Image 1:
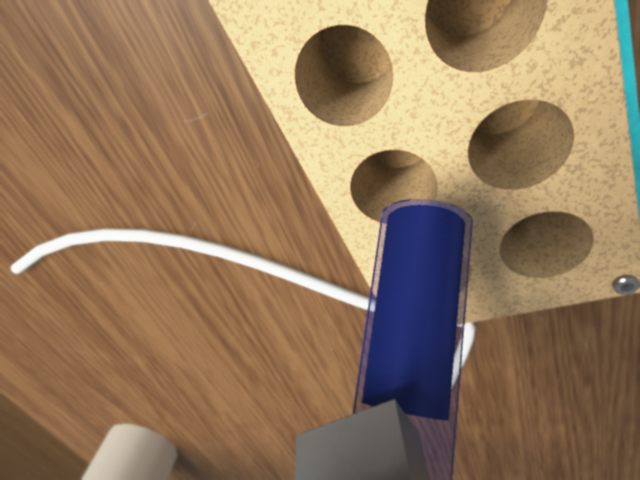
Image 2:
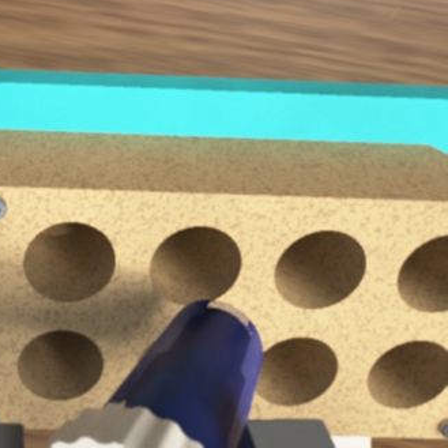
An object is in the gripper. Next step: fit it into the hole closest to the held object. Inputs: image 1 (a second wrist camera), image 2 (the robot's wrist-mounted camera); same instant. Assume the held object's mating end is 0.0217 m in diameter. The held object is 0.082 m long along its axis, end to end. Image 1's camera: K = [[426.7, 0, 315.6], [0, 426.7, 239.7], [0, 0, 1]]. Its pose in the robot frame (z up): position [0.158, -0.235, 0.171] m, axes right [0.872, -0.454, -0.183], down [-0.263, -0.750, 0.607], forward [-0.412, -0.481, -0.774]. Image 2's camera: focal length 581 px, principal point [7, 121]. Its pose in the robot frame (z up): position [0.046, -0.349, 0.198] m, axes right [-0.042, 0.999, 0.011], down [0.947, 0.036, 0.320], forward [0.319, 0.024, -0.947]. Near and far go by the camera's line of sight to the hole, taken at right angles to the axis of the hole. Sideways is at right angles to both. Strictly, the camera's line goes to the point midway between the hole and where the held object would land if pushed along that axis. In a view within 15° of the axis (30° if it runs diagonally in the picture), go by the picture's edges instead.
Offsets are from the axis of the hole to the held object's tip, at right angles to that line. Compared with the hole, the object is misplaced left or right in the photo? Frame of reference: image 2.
Left
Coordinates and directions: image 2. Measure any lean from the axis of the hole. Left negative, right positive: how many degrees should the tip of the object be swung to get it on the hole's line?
-15°
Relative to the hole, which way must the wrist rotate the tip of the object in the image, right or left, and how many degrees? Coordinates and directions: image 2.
Left, 15 degrees
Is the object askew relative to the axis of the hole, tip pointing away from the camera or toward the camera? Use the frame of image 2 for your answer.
away
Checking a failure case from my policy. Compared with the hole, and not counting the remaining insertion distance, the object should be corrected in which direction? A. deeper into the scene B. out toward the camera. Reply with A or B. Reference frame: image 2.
B
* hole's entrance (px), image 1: [392, 189]
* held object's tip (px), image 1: [426, 215]
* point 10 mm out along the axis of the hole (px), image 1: [391, 208]
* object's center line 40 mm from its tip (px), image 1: [407, 385]
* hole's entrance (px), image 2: [195, 266]
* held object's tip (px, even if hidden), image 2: [215, 343]
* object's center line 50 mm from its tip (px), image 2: [169, 435]
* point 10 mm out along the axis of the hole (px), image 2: [208, 288]
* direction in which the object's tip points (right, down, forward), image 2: [0.47, 0.03, 0.88]
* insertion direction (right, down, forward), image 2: [-0.01, -0.32, 0.95]
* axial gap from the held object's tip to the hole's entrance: 18.6 mm
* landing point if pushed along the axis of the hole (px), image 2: [191, 297]
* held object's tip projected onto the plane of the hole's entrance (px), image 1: [425, 177]
